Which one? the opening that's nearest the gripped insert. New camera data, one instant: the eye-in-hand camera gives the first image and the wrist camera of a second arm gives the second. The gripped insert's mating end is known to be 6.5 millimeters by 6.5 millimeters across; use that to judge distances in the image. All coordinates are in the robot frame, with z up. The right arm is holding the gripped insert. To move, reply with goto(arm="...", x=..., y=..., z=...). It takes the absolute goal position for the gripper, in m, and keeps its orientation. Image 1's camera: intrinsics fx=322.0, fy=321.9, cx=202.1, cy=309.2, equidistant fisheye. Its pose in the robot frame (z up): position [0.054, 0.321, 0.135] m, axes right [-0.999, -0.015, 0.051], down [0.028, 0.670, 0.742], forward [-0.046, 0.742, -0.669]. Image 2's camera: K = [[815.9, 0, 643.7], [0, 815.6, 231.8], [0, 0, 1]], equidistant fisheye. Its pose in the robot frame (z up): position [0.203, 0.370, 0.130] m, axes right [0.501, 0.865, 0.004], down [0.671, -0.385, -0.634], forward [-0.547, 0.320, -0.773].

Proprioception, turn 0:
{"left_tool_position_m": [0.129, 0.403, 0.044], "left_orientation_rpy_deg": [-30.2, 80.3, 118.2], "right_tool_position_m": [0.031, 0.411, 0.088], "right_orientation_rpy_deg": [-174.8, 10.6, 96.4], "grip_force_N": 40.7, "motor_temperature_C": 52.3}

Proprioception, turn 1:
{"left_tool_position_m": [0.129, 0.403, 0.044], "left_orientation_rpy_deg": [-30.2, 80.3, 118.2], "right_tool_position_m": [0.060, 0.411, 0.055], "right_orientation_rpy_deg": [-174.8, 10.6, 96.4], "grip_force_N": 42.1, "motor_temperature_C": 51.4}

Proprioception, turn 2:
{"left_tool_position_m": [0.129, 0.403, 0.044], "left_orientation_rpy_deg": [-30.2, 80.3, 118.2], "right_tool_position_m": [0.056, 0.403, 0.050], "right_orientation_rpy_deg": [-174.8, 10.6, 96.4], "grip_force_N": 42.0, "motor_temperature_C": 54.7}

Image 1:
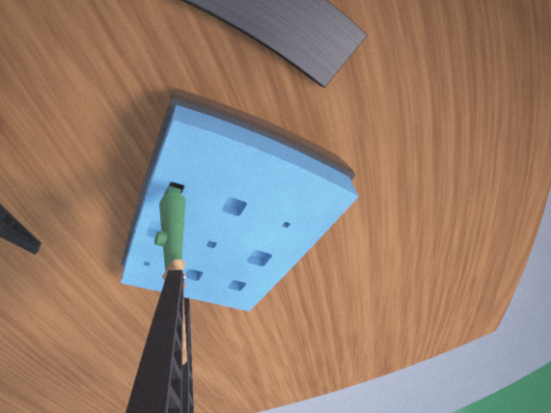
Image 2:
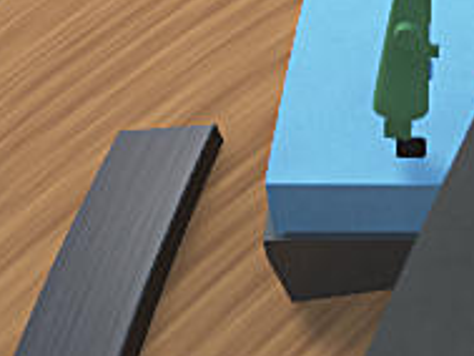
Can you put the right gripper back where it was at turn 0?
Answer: goto(arm="right", x=0.031, y=0.411, z=0.088)
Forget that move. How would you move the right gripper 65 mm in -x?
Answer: goto(arm="right", x=-0.009, y=0.403, z=0.050)
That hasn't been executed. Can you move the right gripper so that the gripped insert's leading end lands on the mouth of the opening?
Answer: goto(arm="right", x=0.055, y=0.405, z=0.043)
